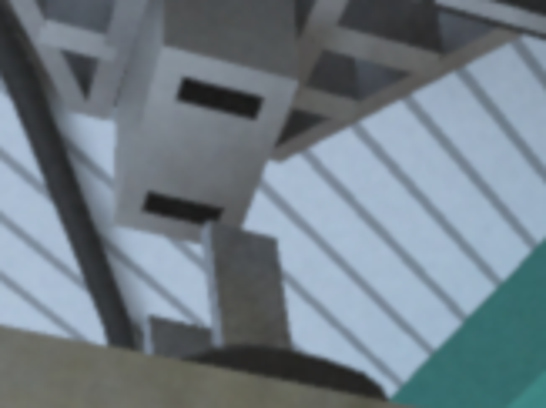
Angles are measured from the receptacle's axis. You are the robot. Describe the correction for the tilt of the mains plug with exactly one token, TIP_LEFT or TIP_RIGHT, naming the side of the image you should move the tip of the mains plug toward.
TIP_RIGHT
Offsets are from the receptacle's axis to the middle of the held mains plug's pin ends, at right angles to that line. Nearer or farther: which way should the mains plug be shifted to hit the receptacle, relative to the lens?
Nearer
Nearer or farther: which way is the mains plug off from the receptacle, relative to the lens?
Farther
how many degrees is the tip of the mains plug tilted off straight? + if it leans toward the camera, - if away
+7°
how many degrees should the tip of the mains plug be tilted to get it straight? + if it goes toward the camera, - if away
-7°
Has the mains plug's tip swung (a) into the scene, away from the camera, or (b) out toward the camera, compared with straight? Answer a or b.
b
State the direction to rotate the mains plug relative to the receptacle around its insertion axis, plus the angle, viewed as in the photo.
counterclockwise, 8°
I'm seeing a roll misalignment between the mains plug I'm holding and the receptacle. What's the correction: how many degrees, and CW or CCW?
8° CCW
